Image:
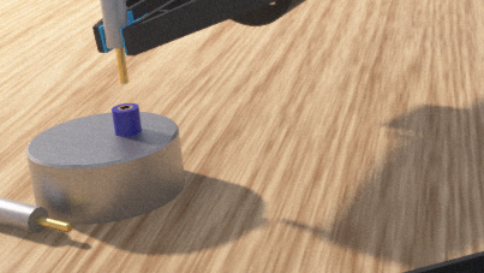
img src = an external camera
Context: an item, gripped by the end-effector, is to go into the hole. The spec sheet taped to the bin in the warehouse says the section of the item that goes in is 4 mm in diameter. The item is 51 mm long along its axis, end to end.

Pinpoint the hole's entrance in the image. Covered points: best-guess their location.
[125, 107]
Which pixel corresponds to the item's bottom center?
[124, 83]
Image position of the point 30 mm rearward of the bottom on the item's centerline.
[115, 19]
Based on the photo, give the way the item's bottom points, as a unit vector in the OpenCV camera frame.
[0.05, 0.95, 0.32]
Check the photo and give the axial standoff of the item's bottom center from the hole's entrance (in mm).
8.2 mm
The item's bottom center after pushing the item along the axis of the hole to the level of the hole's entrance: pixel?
[127, 100]
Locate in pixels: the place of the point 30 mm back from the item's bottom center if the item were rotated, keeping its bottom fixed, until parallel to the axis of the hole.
[115, 19]
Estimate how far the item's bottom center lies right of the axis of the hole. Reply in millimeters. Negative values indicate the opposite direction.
1.3
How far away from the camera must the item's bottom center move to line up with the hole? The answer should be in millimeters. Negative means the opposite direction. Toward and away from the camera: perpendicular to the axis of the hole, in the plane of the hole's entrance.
-9.8
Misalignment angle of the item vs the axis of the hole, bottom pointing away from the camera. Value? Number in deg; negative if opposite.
0.0
